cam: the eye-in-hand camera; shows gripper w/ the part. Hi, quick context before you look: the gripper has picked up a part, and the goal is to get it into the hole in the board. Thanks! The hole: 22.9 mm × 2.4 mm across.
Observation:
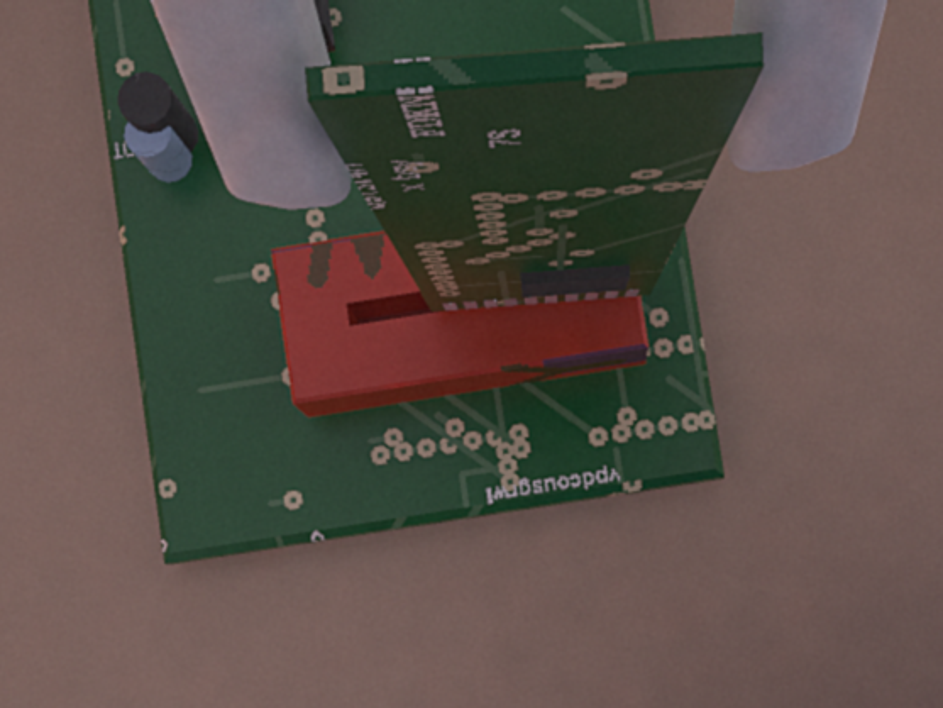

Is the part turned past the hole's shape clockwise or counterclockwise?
clockwise
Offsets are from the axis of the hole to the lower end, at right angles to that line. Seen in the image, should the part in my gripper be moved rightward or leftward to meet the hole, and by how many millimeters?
Leftward, 8.1 mm
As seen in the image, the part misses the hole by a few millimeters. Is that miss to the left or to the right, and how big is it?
To the right, 8.1 mm
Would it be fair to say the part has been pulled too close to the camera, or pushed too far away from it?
pulled
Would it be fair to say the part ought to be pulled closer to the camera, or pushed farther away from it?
pushed
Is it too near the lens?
Yes
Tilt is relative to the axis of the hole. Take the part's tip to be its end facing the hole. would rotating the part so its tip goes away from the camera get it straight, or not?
no
